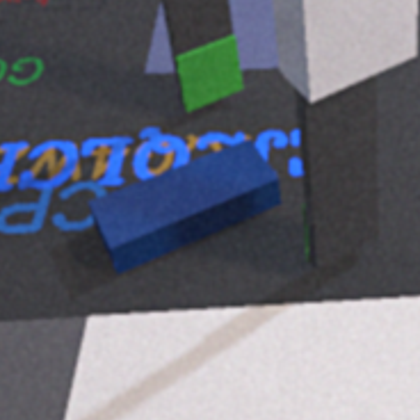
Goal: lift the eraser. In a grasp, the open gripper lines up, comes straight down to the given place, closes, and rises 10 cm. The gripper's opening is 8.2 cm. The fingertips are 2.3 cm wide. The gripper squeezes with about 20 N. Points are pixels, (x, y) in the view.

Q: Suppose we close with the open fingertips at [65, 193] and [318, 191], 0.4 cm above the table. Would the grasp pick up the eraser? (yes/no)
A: yes
